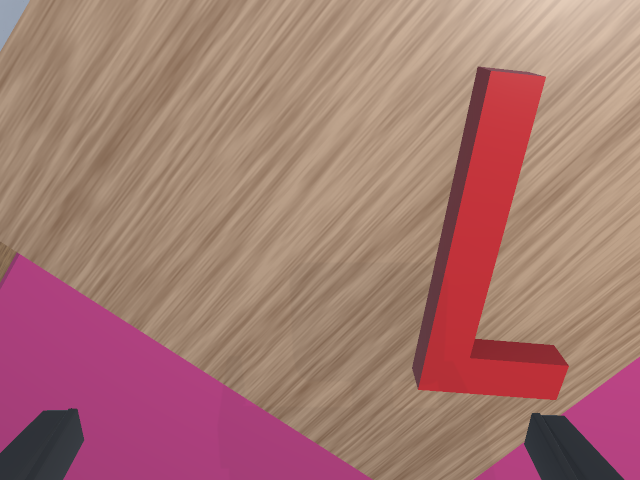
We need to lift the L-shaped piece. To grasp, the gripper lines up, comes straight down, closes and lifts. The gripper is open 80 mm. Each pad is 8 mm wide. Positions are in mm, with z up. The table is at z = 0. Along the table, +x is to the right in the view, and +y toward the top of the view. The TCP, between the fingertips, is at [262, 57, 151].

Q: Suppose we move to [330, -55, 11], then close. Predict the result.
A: A finger hits the L-shaped piece on the way in.

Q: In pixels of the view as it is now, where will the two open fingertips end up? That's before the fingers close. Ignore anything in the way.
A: [365, 389] and [518, 390]

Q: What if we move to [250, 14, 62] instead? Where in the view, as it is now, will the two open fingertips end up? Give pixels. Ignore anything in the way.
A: [172, 337] and [386, 340]
